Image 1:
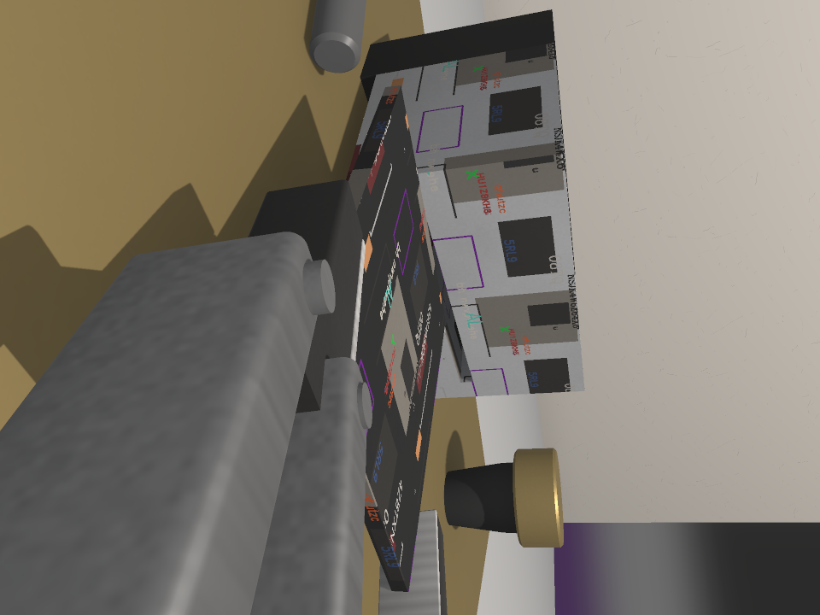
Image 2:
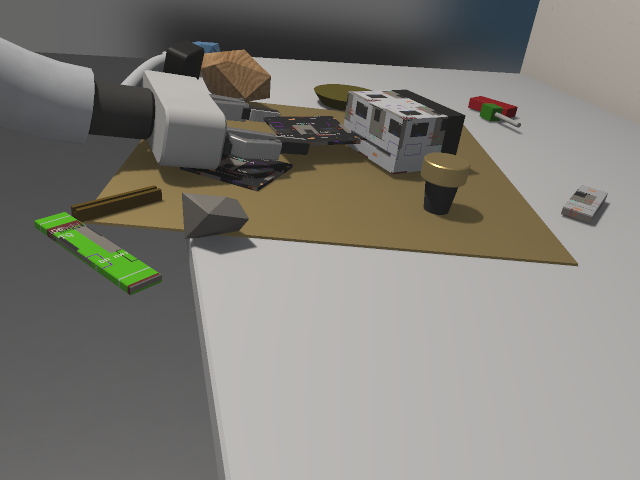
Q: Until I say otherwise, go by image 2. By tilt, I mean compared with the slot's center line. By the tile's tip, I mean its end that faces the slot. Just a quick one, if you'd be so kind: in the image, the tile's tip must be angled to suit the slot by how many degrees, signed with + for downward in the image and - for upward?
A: -2°

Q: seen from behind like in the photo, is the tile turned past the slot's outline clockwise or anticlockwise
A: clockwise

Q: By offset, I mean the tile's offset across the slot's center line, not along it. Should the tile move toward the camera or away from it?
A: toward

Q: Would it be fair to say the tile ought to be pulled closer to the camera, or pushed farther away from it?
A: pulled

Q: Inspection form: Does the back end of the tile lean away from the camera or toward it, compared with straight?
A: The back end leans 6° away from the camera.

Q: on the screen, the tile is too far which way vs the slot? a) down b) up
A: b

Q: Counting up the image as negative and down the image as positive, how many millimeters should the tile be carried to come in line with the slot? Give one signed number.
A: +15.7 mm

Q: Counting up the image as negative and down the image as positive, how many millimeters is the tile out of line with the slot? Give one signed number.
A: -15.7 mm
